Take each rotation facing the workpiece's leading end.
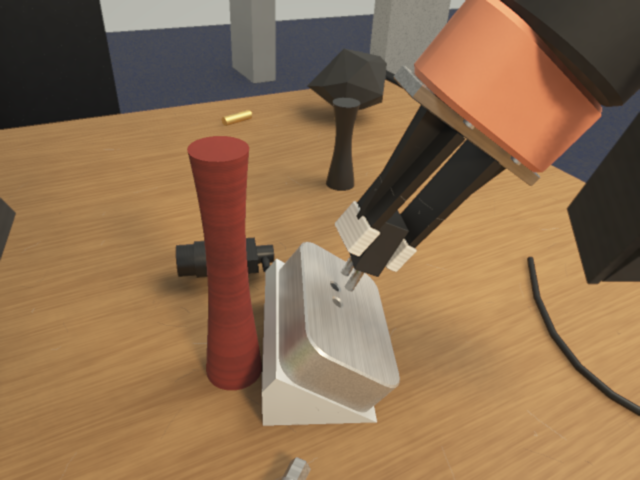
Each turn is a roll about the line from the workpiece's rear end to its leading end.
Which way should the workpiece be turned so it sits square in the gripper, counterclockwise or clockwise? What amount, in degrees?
13° clockwise
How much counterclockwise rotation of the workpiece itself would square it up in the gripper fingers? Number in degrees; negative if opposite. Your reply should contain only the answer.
-13
